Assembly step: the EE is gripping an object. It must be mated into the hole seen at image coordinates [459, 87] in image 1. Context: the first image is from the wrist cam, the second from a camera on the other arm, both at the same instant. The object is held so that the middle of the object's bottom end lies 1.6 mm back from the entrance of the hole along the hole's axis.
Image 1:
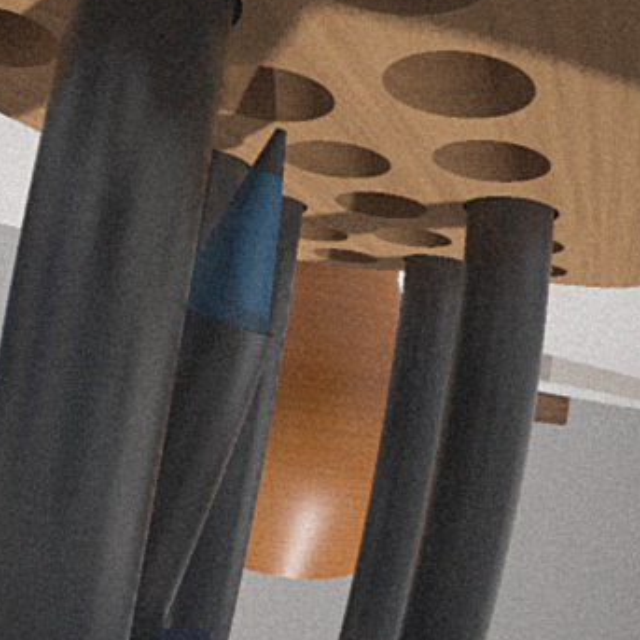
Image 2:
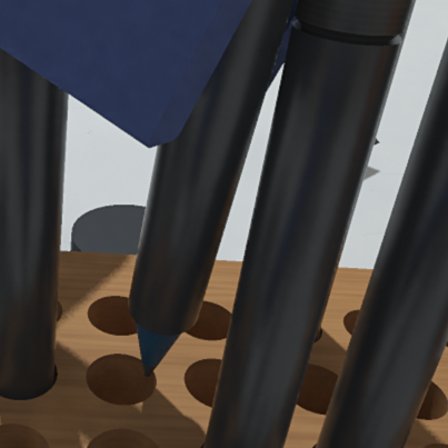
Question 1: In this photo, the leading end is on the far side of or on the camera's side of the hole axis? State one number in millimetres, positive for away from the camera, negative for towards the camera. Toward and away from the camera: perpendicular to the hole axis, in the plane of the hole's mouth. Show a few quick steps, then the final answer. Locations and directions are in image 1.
Image 1: leading end at (281, 129), hole at (459, 87)
Image 2: leading end at (146, 374), hole at (118, 314)
Let g be the gap along the axis, d the offset away from image 1's camera, and s the offset to the right in image 1
s ≈ -15.0 mm
In image 1 it looks 4.8 mm out along the axis: 0.9 g + 0.42 d + 0.06 s = 4.8
In image 2 it looks 6.0 mm across the axis (right is positive): 0.96 d + 0.27 s = 6.0
Solving: g = 1.4 mm, d = 10.5 mm
So: 10.5
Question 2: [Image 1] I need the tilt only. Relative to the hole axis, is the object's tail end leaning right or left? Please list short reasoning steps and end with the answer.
Leading end at (281, 129)
30 mm back along its center line: (176, 431)
If it were straight, that would be at (231, 453)
The difference has a component of 63.8 px left
At about 10.77 px/mm, that's 63.8 / 10.77 = 5.9 mm
Its tail end leans asin(5.9 / 30) = 11° that way, so its leading end points right
So: Left
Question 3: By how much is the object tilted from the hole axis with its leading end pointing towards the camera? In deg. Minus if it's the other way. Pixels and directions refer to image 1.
6
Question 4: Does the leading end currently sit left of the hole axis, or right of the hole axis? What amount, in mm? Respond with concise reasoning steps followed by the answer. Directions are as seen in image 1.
Leading end at (281, 129), hole at (459, 87)
Gap along the axis ≈ 1.6 mm
Pushed straight in, it lands at (283, 114)
Its miss has a component of 172.6 px left
Scale that way ≈ 11.54 px/mm
Offset = 172.6 / 11.54 = 15.0 mm
So: 15.0 mm left
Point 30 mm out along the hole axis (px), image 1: (415, 478)
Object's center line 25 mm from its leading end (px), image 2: (170, 277)
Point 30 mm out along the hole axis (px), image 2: (133, 180)
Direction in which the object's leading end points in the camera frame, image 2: [-0.10, 0.76, 0.64]
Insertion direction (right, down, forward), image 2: [-0.08, 0.88, 0.46]
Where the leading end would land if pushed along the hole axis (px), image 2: (146, 380)
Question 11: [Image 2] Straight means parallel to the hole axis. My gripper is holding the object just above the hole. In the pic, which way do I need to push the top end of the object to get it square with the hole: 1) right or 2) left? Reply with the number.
2
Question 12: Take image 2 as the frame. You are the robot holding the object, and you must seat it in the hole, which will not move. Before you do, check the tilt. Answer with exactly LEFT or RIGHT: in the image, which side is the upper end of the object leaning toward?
RIGHT
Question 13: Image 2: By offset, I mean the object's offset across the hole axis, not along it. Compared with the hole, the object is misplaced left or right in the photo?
Right
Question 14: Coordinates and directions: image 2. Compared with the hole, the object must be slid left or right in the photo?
Left
